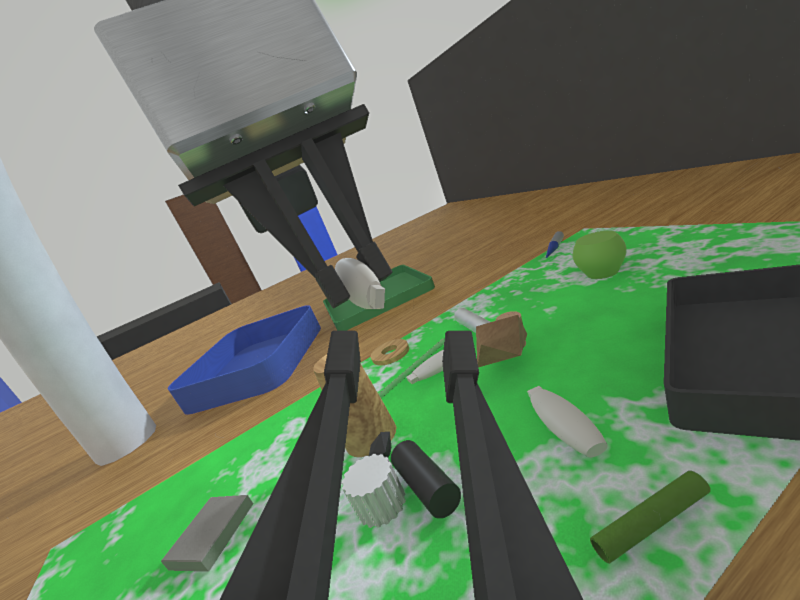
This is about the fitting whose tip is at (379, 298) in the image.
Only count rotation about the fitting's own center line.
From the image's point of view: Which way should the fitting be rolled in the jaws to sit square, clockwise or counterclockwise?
Counterclockwise
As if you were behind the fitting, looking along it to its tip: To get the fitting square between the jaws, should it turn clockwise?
Yes
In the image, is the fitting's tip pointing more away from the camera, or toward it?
Toward
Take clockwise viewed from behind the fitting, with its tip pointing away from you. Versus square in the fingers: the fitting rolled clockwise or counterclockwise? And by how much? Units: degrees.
28° counterclockwise
